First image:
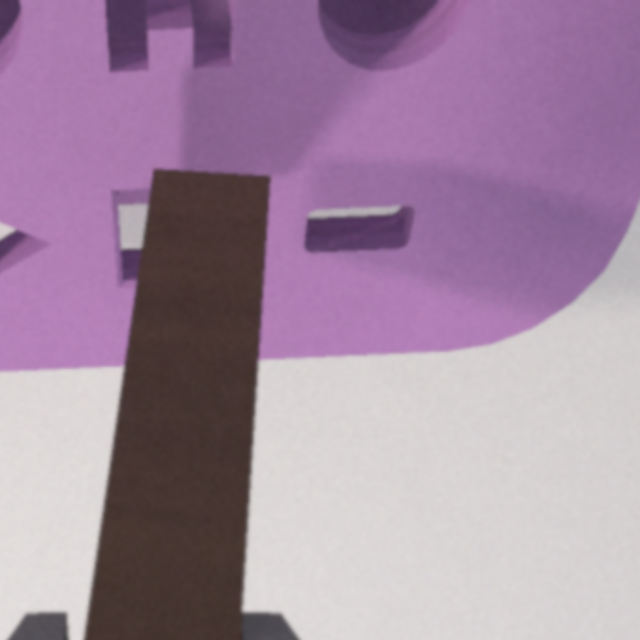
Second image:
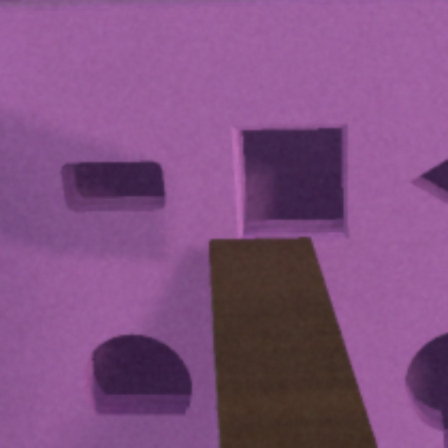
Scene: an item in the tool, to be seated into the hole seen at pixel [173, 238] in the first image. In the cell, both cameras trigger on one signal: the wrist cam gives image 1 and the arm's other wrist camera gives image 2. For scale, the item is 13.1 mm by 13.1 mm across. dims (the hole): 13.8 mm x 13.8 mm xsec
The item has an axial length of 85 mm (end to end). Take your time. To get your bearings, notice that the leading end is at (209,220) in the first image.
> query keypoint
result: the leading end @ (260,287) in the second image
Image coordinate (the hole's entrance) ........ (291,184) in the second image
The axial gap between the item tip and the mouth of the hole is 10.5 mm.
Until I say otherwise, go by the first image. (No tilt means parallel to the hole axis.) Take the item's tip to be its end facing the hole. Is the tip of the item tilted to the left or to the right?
The tip is tilted to the right.
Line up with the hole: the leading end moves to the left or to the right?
left
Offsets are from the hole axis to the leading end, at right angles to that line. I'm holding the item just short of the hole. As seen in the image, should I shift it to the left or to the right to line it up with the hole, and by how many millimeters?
To the left, 4.6 mm
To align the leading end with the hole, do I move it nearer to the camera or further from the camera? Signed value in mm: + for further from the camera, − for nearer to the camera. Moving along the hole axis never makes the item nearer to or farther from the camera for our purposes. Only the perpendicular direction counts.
10.2
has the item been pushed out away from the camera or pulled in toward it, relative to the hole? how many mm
pulled in toward the camera, 10.2 mm
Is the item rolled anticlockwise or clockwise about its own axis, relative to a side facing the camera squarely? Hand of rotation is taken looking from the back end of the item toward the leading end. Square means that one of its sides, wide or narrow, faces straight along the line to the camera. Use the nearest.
anticlockwise
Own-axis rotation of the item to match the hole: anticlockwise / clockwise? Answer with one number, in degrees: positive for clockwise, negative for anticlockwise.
-2
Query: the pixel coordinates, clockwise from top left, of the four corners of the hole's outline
(116,193), (228,188), (224,279), (122,284)
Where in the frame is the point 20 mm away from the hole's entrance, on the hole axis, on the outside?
(180,348)
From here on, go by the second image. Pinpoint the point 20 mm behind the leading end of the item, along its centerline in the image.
(270,344)
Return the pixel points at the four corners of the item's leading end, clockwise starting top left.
(208,238), (310,236), (310,332), (212,335)
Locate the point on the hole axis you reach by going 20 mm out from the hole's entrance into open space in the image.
(282,229)
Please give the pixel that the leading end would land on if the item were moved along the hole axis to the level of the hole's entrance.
(266,260)
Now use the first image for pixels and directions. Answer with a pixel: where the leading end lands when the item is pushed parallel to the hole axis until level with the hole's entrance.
(204,163)
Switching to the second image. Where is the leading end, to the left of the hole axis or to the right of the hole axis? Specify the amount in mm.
left, 1.3 mm
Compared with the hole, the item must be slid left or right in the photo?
Right
